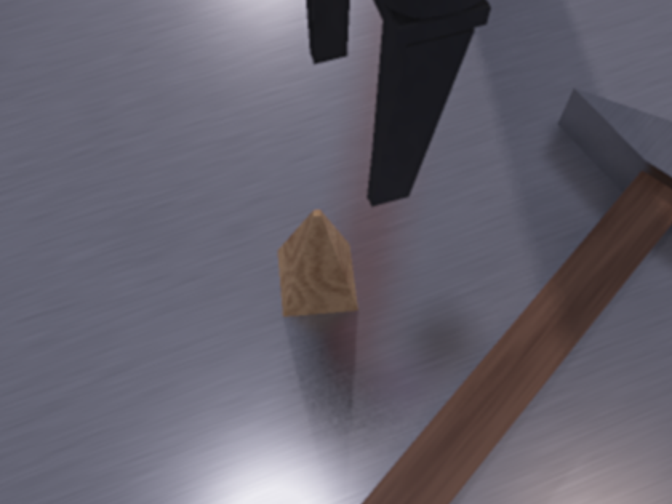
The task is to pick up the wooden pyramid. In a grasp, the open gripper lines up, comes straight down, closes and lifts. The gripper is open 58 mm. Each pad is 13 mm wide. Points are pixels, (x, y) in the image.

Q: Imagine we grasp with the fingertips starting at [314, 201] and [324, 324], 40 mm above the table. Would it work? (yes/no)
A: yes
